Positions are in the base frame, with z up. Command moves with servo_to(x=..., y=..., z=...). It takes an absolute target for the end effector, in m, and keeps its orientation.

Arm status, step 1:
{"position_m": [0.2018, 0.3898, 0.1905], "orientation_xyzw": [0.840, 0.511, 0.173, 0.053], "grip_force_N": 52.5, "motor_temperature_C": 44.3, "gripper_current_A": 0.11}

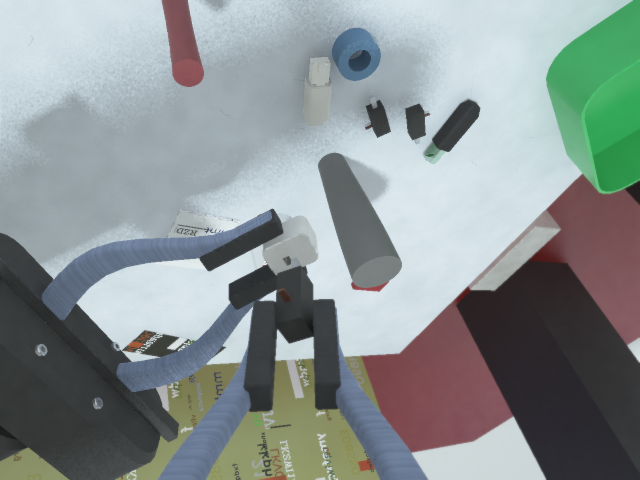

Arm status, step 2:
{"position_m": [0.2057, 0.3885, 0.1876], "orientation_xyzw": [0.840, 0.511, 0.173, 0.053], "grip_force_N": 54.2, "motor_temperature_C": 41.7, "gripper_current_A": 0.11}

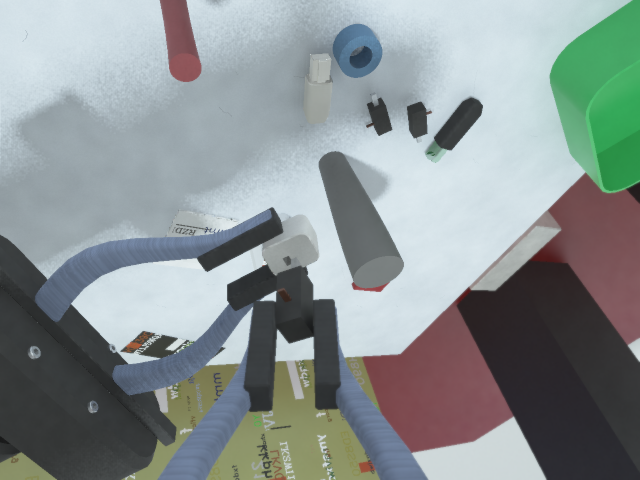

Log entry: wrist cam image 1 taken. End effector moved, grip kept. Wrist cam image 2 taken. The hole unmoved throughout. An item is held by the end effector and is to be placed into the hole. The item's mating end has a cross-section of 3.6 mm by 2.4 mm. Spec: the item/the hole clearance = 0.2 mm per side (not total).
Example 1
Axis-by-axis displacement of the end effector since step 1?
[0.0039, -0.0013, -0.0029]
